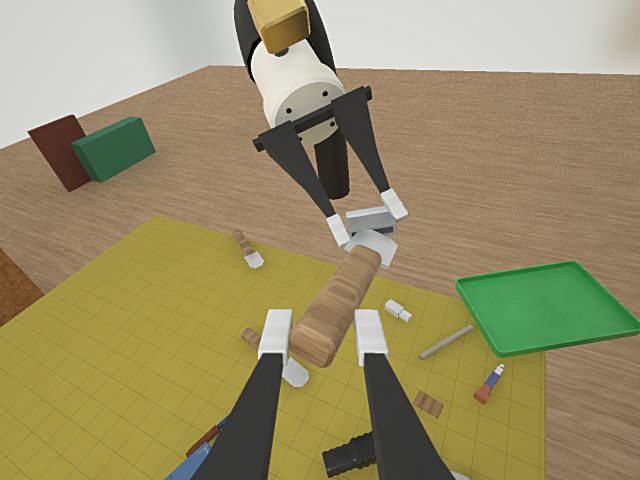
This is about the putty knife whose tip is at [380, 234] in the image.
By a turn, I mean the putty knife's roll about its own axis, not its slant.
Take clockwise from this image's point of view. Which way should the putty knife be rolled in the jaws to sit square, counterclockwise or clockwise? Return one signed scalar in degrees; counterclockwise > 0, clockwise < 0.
19
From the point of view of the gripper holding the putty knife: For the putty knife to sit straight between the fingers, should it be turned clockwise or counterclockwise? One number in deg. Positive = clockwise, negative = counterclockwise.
-19
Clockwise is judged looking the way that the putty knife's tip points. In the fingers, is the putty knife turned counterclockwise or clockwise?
Clockwise
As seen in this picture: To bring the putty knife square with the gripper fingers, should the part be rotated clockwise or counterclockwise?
Counterclockwise
